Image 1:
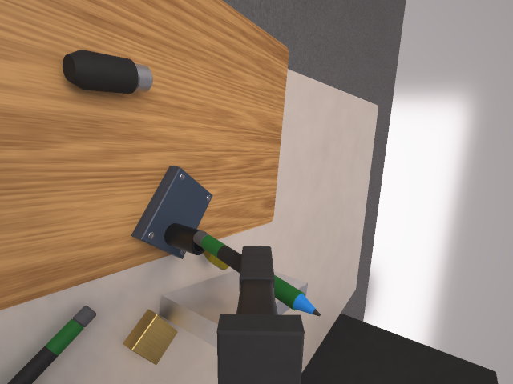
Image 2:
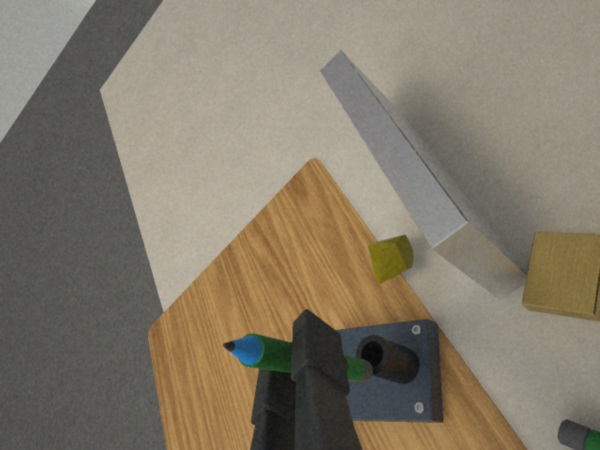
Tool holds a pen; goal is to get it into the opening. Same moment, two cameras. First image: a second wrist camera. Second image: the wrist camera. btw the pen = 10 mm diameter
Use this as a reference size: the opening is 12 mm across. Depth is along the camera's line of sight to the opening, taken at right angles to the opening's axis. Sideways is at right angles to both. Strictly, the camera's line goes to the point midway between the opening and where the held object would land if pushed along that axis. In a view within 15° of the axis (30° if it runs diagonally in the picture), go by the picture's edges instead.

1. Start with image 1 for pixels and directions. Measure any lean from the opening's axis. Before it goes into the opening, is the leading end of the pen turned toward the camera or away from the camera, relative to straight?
away
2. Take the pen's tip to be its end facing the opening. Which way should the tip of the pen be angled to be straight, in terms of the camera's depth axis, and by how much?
Toward the camera, 7°
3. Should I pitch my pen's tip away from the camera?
No.
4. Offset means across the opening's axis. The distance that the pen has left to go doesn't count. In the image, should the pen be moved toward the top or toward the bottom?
Bottom
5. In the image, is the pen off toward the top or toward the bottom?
Top
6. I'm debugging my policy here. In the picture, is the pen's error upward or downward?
Upward
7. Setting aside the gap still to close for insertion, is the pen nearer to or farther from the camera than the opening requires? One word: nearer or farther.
nearer
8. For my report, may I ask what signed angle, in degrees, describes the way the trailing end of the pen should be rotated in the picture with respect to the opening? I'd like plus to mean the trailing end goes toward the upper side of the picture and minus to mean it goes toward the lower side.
+10°
